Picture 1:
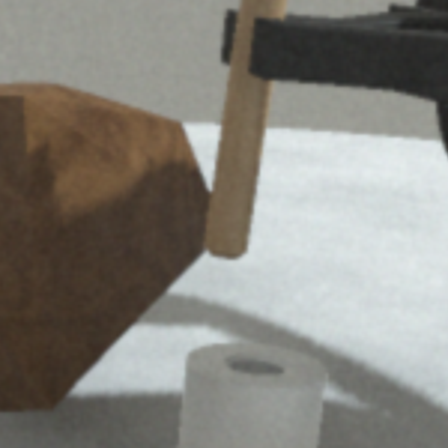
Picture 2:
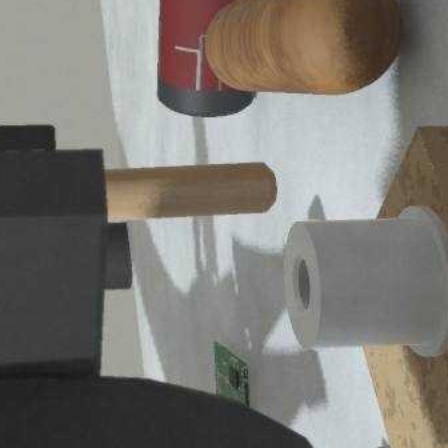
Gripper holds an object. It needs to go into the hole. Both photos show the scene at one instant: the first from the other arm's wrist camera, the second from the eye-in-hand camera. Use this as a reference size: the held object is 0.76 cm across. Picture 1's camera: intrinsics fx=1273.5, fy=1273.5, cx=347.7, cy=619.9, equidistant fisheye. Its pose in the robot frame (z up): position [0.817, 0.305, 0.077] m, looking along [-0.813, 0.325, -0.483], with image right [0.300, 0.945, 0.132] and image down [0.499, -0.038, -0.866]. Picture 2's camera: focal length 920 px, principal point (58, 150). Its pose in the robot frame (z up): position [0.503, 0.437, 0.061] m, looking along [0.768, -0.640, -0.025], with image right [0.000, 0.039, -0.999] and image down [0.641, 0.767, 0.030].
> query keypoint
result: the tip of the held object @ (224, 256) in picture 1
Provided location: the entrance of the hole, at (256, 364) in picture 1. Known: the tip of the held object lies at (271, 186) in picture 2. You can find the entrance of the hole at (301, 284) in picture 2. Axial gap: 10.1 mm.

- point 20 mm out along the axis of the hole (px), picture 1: (271, 237)
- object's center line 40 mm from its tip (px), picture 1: (259, 24)
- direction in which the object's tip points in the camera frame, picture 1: [-0.17, 0.88, 0.45]
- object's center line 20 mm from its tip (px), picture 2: (137, 193)
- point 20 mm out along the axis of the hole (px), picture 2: (184, 288)
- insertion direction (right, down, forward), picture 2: [1.00, -0.03, 0.03]
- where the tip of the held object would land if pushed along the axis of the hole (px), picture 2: (339, 184)
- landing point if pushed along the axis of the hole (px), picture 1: (218, 312)
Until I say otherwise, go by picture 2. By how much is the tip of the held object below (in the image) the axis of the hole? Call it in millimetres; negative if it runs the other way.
-15.5
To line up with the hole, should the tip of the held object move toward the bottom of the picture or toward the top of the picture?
down
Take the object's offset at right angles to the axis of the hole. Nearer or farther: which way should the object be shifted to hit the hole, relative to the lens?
Farther
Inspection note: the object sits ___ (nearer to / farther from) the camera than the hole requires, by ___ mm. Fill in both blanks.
Nearer to, 23.2 mm
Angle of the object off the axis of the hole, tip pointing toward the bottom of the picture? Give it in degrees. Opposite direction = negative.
-1
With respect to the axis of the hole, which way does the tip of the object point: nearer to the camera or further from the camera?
further
